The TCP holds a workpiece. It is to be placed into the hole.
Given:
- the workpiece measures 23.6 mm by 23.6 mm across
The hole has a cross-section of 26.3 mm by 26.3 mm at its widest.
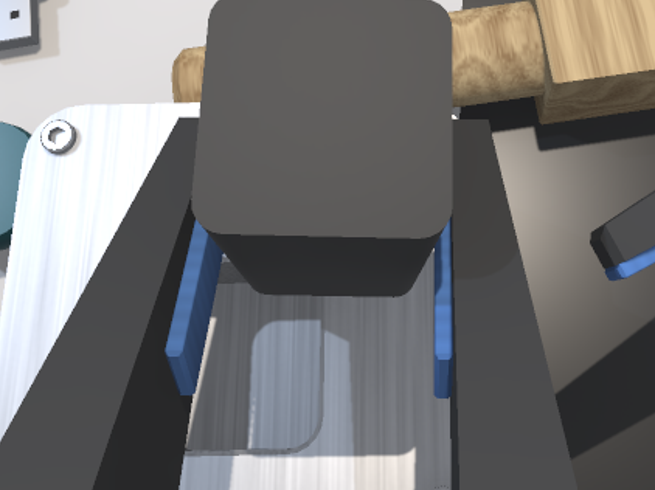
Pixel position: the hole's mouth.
(229, 352)
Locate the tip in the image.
(334, 211)
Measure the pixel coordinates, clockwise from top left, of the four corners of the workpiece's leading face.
(256, 129), (417, 133), (415, 297), (245, 294)
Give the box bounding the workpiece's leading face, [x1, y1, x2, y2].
[245, 129, 417, 297]
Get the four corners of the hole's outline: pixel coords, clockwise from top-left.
(147, 263), (321, 259), (317, 448), (130, 452)
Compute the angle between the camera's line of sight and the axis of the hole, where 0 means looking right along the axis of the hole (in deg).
12
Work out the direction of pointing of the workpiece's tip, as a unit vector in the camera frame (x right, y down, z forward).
[-0.06, 0.35, 0.93]
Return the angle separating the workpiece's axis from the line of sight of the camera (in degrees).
11
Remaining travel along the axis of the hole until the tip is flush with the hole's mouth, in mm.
Hard to tell from nearly end-on: roughly 2 to 18 mm. A look from the side would settle it.
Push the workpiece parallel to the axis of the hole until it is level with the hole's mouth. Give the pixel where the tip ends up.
(340, 226)
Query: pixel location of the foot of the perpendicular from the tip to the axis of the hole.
(215, 345)
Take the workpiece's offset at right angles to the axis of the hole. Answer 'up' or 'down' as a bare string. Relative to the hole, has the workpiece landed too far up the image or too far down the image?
up
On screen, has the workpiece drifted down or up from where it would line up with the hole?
Up
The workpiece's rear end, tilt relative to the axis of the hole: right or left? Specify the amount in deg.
4° right
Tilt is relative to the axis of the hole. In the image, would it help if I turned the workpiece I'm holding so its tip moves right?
Yes
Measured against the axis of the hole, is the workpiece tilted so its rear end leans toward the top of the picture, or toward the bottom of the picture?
Down
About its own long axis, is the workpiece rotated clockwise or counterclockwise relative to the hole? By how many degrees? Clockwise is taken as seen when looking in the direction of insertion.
2° clockwise
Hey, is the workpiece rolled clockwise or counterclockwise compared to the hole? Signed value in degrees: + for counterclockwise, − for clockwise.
-2
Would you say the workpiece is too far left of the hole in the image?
No
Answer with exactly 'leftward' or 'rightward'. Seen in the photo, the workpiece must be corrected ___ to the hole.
leftward
